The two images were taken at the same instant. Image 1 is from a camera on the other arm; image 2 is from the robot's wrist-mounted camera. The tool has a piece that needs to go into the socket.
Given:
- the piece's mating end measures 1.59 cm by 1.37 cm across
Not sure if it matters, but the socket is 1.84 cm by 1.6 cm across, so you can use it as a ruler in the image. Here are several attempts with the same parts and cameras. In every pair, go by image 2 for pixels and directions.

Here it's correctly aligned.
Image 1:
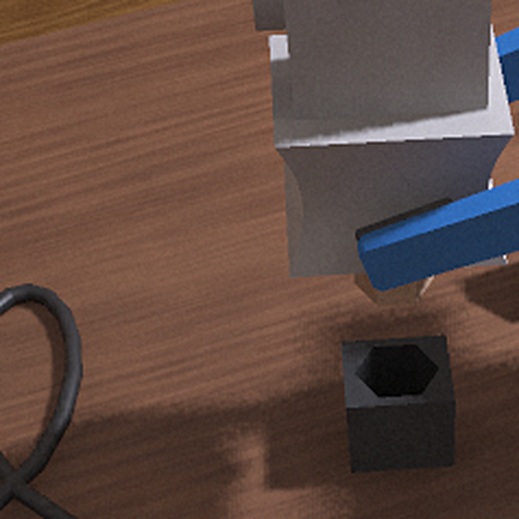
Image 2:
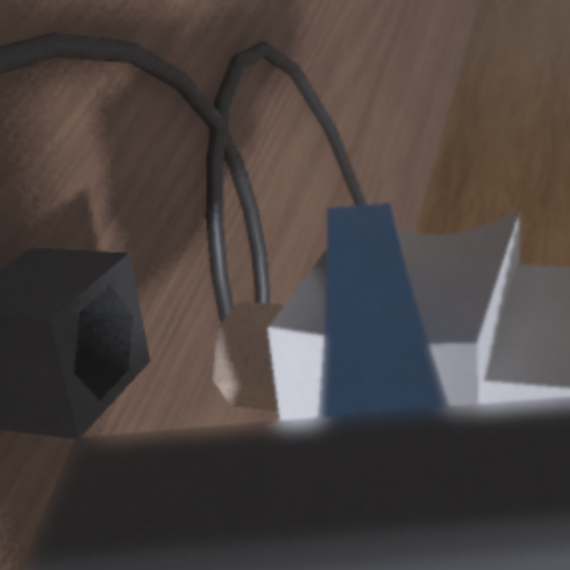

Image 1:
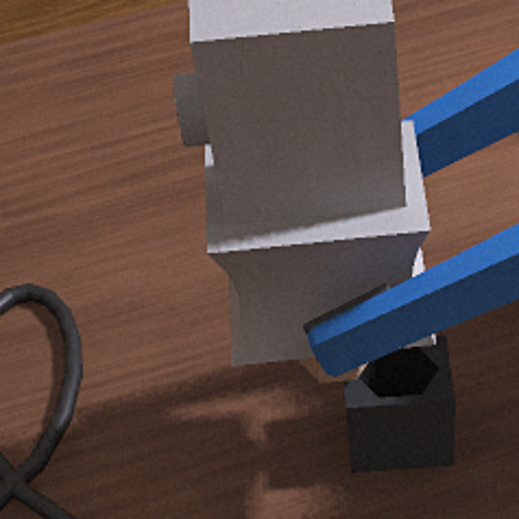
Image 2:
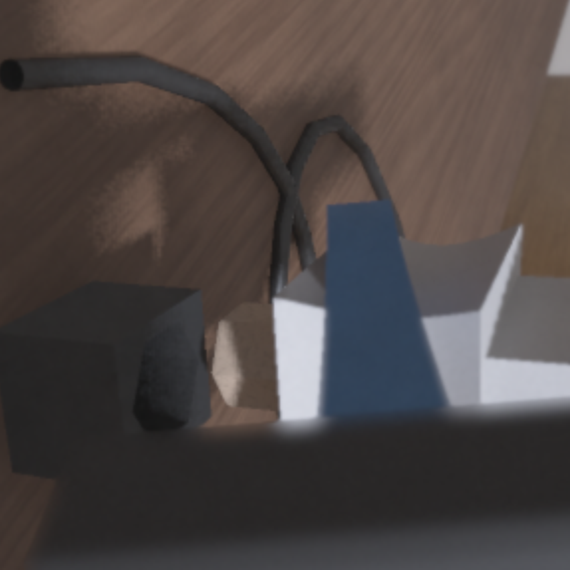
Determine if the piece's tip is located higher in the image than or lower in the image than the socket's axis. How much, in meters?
Higher, 0.0055 m
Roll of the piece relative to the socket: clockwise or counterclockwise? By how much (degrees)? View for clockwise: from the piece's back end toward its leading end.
Counterclockwise, 1°
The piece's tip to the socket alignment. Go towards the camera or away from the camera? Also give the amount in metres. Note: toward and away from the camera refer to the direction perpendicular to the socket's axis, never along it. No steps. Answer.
Towards, 0.0115 m
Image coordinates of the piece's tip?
[232, 353]
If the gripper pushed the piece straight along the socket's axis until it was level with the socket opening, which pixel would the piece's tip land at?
[209, 351]
